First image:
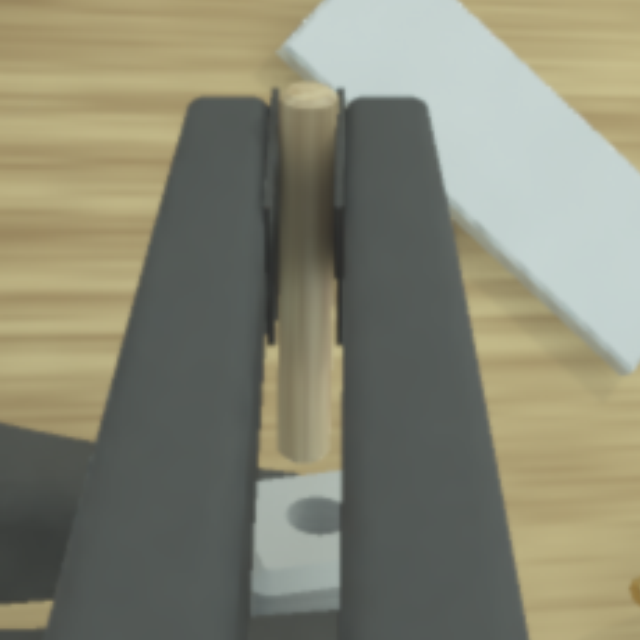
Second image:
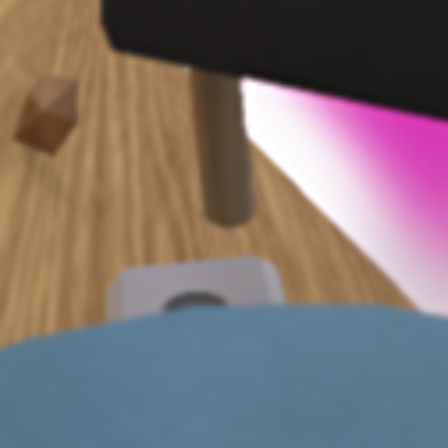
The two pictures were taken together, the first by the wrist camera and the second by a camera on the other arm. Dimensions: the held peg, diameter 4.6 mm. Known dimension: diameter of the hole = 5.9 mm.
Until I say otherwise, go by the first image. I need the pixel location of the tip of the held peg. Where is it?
[303, 451]
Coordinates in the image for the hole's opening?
[318, 515]
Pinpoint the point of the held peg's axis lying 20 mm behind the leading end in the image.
[306, 248]
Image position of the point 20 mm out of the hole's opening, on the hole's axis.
[329, 321]
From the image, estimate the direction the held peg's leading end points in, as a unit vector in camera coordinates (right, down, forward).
[-0.02, 0.92, 0.39]
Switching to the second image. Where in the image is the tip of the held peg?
[230, 217]
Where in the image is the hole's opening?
[194, 309]
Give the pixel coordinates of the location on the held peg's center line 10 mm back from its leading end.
[218, 106]
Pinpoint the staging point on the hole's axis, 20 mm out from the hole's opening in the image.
[168, 93]
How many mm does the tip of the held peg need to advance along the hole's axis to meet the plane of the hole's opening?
9.7 mm
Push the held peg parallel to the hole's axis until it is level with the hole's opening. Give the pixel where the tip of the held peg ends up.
[243, 325]
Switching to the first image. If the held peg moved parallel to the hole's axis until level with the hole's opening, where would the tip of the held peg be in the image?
[298, 546]
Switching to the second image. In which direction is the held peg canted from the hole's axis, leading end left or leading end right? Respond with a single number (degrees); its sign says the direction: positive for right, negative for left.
0
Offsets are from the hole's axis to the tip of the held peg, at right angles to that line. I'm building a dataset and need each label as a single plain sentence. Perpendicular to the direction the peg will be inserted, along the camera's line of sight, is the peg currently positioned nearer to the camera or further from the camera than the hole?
It is positioned nearer to the camera.
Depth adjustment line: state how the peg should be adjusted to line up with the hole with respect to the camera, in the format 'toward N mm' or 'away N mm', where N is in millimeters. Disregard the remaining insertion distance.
away 3.0 mm
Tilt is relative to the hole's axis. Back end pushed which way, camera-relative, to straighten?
Away from the camera.
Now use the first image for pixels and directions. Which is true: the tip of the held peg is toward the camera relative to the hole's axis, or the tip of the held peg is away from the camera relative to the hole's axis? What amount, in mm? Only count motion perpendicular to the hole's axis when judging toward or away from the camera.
4.8 mm toward
